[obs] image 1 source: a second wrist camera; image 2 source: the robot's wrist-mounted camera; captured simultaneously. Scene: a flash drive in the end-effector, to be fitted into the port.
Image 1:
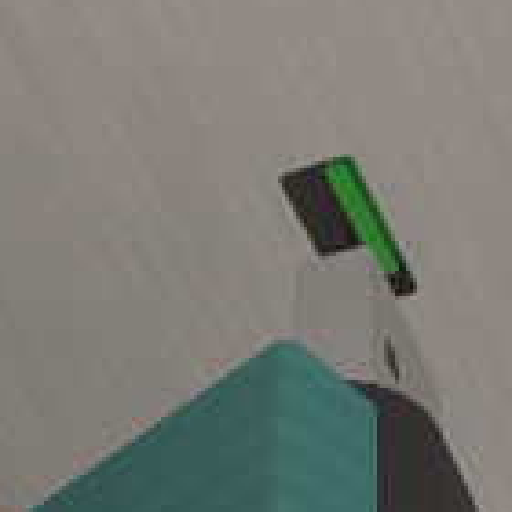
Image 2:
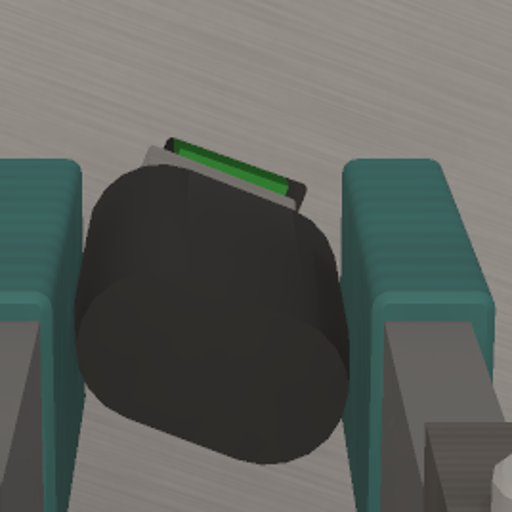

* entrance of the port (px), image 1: [349, 235]
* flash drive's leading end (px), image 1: [368, 326]
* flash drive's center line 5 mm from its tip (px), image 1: [369, 393]
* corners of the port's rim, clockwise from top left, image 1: [276, 176], [350, 152], [420, 291], [349, 313]
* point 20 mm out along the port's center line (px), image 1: [357, 498]
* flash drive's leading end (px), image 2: [212, 197]
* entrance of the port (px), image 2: [228, 187]
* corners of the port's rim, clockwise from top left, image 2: [168, 135], [309, 185], [287, 238], [147, 189]
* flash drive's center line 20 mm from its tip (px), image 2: [212, 294]
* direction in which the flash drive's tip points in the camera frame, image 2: [0.00, -0.22, 0.97]
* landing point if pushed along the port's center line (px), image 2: [207, 155]
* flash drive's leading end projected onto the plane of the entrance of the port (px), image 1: [363, 196]
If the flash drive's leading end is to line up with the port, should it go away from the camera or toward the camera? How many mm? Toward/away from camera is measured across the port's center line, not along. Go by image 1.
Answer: away, 3.1 mm
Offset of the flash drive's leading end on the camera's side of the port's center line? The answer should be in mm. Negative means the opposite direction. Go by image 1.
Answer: 3.1
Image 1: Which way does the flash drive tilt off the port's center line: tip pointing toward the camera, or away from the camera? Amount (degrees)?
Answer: away, 1°
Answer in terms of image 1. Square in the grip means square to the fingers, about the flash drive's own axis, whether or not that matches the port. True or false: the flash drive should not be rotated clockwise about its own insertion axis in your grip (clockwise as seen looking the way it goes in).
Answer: True
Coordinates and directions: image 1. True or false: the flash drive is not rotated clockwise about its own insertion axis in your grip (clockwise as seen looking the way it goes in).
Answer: False
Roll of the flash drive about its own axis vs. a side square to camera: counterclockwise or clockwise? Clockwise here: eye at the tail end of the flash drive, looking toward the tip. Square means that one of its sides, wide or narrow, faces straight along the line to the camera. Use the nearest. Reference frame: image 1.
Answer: counterclockwise
